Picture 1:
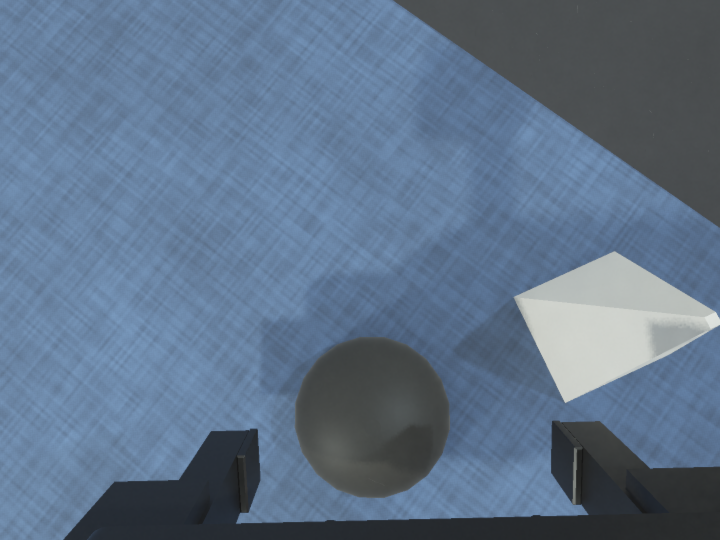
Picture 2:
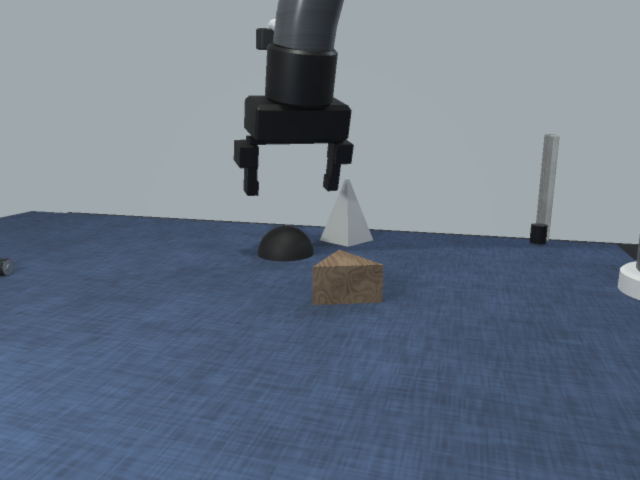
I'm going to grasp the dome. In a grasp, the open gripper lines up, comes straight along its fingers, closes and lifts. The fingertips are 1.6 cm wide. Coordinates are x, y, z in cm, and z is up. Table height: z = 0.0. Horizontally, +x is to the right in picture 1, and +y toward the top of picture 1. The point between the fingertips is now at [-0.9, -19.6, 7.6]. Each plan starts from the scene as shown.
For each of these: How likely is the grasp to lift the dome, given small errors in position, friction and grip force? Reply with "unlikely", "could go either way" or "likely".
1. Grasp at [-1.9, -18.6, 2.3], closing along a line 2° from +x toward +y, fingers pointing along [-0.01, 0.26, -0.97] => unlikely
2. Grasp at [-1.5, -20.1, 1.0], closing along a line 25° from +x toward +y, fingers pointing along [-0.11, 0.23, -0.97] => likely
